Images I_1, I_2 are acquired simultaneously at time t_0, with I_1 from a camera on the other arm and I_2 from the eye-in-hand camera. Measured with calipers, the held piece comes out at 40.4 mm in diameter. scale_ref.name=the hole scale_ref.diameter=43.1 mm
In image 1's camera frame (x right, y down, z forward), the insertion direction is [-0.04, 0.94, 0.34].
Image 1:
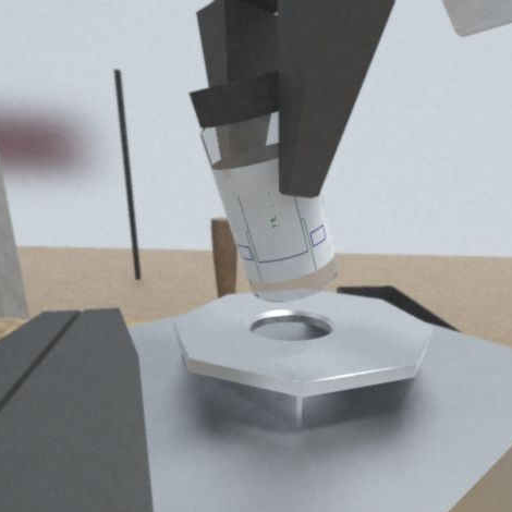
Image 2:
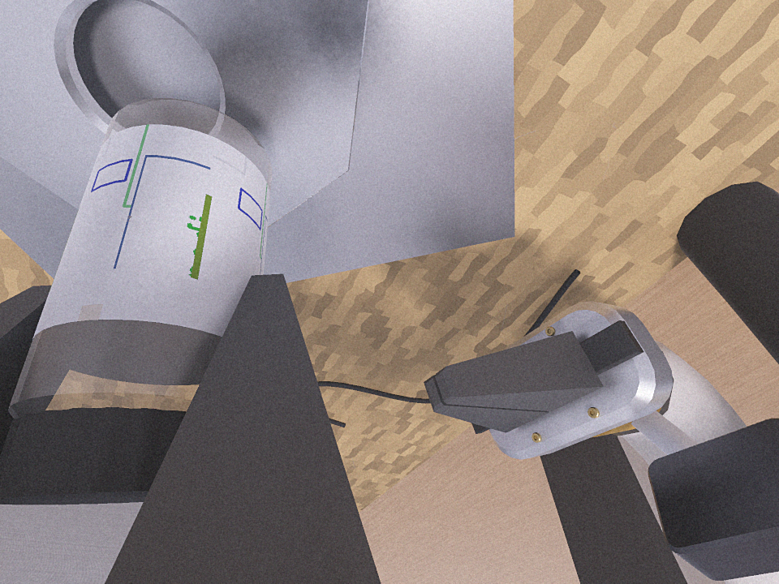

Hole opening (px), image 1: (291, 324)
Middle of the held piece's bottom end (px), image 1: (295, 282)
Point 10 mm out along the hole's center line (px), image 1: (291, 306)
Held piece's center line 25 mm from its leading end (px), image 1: (281, 231)
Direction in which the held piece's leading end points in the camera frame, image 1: [0.21, 0.84, 0.51]
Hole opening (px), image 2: (144, 85)
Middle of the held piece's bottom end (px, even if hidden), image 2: (195, 158)
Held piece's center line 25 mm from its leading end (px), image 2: (180, 233)
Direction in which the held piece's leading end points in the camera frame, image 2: [-0.06, -0.89, 0.46]
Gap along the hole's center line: 28 mm
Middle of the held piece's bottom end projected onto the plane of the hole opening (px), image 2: (220, 117)
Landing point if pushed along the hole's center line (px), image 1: (294, 340)

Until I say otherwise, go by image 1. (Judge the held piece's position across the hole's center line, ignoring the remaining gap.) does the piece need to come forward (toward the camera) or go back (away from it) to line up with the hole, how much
back, 22 mm

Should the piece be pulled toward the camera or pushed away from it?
pushed

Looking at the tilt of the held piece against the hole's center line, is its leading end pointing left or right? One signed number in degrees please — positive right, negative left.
+15.2

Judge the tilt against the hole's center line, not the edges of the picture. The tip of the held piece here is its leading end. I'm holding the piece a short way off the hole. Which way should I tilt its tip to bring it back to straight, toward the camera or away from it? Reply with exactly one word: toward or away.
toward

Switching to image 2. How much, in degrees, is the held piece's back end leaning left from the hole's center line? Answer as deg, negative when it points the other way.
-0.9
